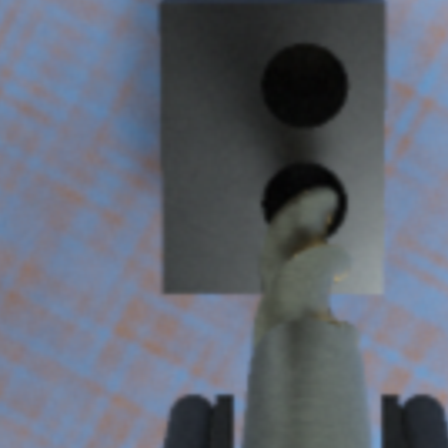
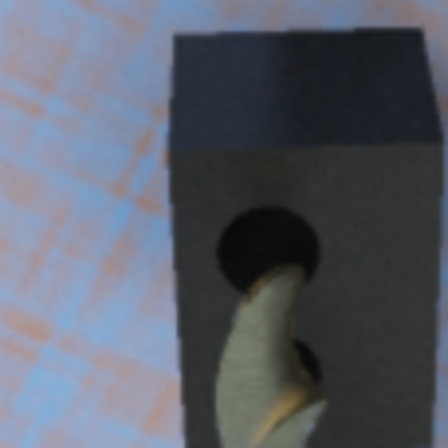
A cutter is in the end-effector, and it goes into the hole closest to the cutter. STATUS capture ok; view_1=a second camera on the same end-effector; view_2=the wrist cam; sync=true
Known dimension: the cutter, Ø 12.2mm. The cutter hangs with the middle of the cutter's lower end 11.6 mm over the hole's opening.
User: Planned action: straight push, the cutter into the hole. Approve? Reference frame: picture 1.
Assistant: Yes. It's lined up and straight, so slide it straight in.
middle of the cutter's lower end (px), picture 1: (305, 222)
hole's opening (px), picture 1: (304, 203)
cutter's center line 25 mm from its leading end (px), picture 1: (306, 271)
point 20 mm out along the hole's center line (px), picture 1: (304, 239)
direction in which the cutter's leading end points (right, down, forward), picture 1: [0.00, -0.17, 0.99]
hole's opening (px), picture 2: (268, 253)
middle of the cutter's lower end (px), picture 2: (268, 301)
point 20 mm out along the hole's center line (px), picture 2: (271, 337)
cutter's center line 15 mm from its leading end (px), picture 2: (270, 368)
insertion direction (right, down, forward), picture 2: [-0.01, -0.63, 0.78]
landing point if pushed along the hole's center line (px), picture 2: (267, 254)
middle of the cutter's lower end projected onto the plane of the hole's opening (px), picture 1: (305, 202)
